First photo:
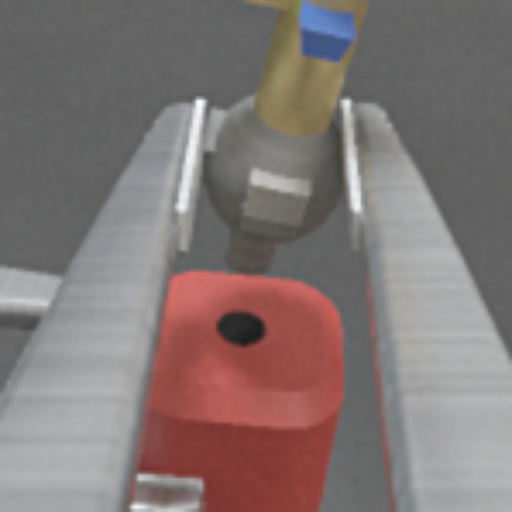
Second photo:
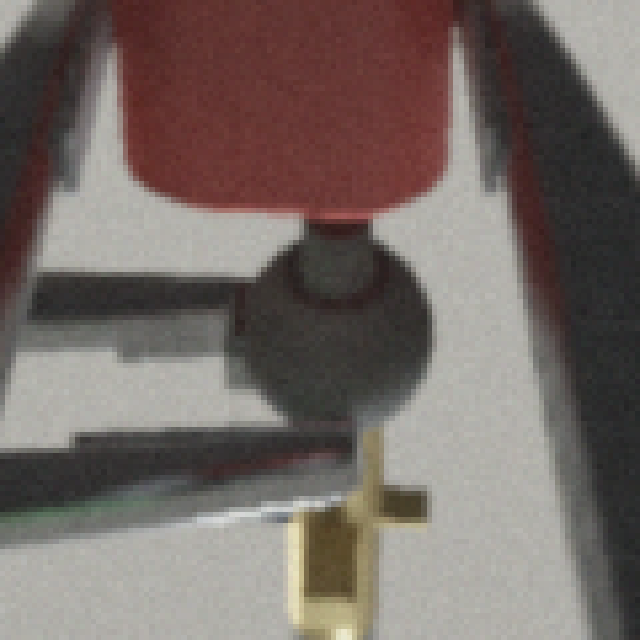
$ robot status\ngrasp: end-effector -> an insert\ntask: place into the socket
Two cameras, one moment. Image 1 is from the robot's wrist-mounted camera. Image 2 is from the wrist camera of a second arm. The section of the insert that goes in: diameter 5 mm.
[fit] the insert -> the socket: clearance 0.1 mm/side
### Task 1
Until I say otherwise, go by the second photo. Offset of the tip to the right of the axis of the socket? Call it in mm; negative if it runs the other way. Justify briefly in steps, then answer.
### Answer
Tip at x=337, y=214, socket at x=294, y=134
Gap along the axis ≈ 6.6 mm
Pushed straight in, it lands at x=337, y=137
Its miss has a component of 43.2 px right
Scale that way ≈ 14.93 px/mm
Offset = 43.2 / 14.93 = 2.9 mm
Final answer: +2.9

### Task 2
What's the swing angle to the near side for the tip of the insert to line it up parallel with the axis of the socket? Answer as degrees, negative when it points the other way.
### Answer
-7
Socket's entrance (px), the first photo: x=241, y=328
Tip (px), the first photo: x=247, y=260
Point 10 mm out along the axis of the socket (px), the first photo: x=251, y=254
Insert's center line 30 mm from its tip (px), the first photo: x=321, y=14
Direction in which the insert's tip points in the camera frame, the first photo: [-0.24, 0.83, 0.51]
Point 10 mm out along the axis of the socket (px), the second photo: x=296, y=248
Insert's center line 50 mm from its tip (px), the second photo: x=334, y=620
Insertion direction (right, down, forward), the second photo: [-0.01, -0.87, -0.49]
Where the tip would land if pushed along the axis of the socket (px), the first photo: x=240, y=308
